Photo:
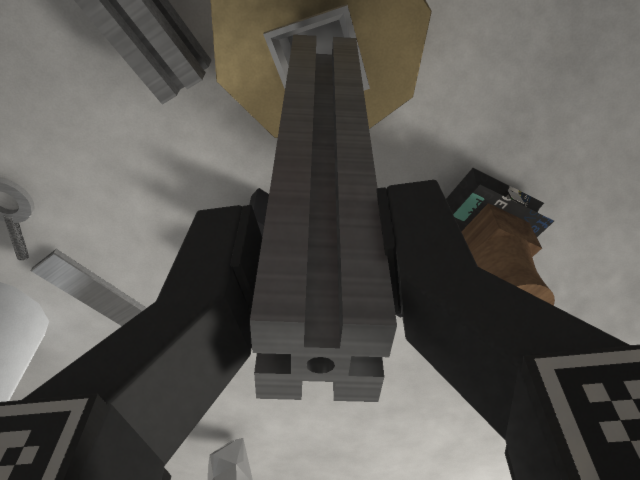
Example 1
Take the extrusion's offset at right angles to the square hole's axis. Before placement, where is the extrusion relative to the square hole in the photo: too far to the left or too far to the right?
It's too far to the right.
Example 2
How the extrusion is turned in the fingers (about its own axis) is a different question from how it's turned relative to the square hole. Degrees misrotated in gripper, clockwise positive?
+12°
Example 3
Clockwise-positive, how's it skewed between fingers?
+12°
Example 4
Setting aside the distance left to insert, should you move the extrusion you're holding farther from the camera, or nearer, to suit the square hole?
Farther
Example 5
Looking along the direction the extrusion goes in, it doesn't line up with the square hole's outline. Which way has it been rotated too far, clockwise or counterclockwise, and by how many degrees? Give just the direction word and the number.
clockwise 21
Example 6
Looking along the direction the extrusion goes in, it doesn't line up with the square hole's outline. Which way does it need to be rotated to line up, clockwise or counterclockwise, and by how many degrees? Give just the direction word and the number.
counterclockwise 21
